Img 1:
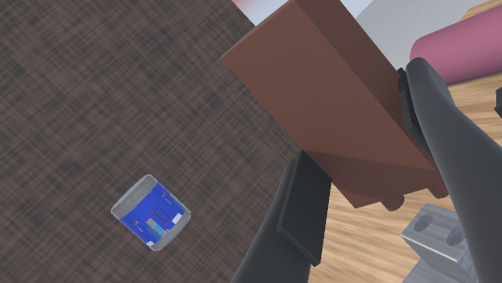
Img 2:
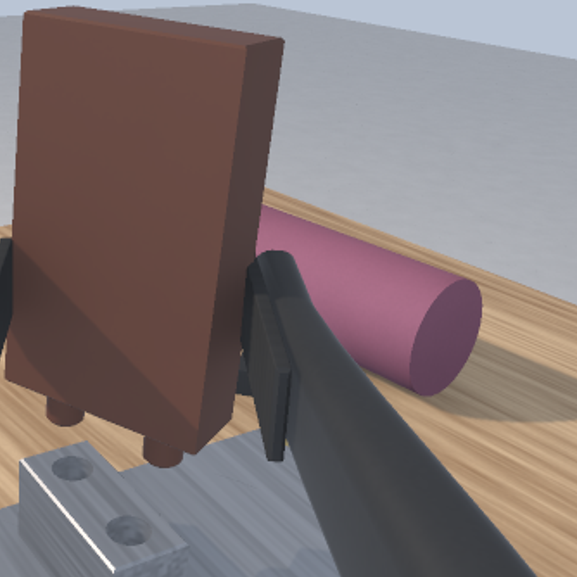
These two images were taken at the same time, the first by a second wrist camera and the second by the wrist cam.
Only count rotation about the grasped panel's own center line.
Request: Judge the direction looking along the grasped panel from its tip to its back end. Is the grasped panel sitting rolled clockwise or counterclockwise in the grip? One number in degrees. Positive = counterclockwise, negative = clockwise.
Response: 30

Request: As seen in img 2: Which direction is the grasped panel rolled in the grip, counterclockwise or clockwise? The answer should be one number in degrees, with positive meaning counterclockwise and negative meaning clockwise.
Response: -30

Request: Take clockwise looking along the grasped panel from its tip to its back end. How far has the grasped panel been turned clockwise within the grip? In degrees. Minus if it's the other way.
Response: -30

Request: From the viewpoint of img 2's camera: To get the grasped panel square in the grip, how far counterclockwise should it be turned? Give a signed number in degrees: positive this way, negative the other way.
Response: 30
